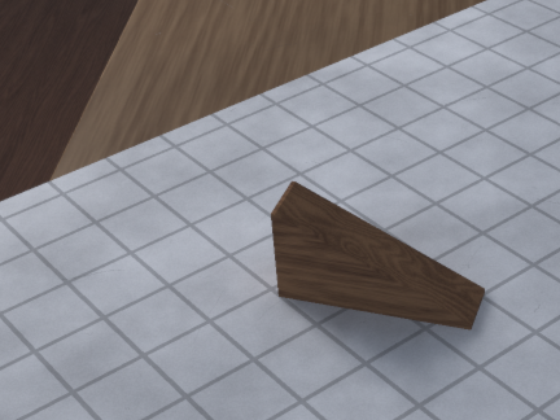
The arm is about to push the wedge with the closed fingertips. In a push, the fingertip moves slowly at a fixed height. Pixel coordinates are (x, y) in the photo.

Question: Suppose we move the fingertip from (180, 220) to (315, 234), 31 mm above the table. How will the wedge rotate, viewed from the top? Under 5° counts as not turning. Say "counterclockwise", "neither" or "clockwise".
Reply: neither
